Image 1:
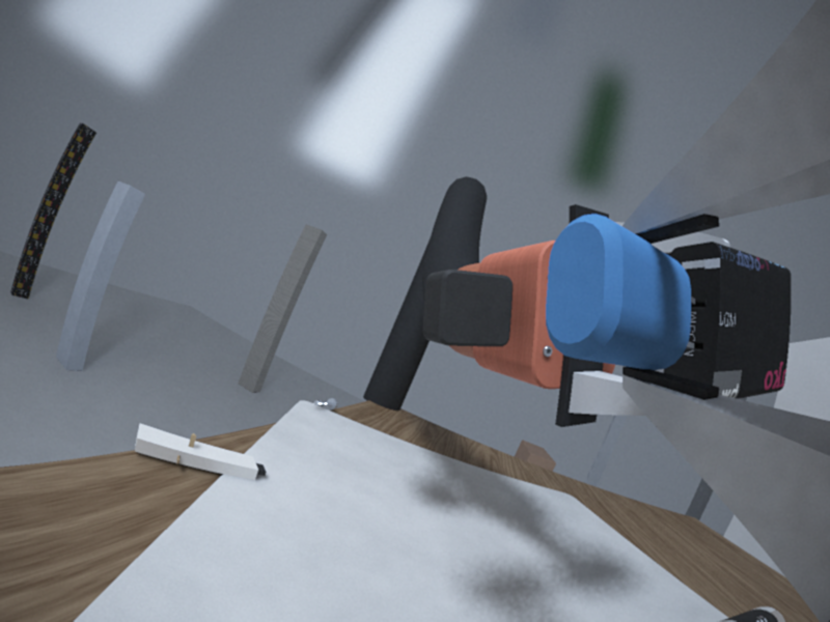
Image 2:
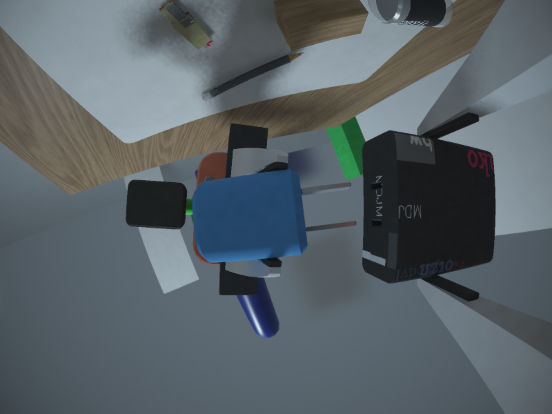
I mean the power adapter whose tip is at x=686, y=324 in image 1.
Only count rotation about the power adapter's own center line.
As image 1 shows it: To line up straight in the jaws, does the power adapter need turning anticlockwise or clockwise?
clockwise

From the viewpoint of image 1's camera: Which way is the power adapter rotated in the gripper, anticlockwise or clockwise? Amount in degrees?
anticlockwise, 4°

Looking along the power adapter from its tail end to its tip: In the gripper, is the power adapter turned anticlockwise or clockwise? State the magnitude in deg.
anticlockwise, 4°
